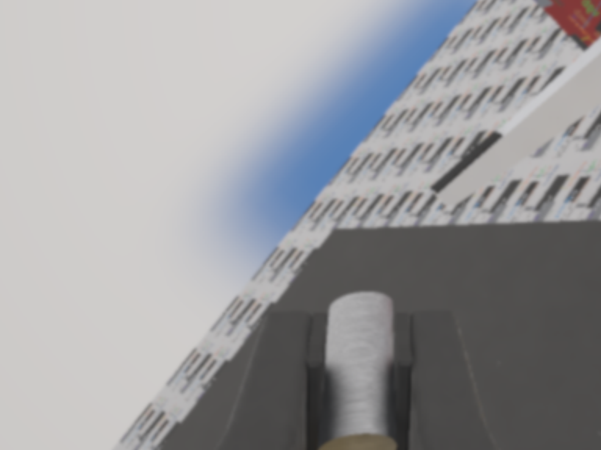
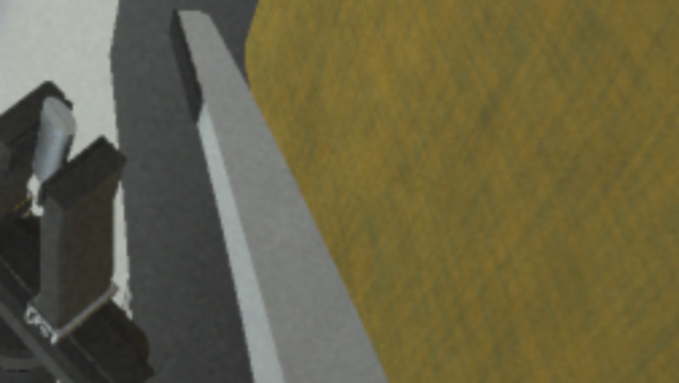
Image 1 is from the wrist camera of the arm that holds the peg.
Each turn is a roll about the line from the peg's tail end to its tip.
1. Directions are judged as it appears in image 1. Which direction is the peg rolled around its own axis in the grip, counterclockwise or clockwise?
counterclockwise

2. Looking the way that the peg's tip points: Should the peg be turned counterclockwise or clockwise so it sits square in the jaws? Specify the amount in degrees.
clockwise, 7°

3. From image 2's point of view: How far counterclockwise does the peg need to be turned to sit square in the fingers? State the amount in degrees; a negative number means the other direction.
7

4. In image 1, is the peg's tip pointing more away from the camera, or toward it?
away
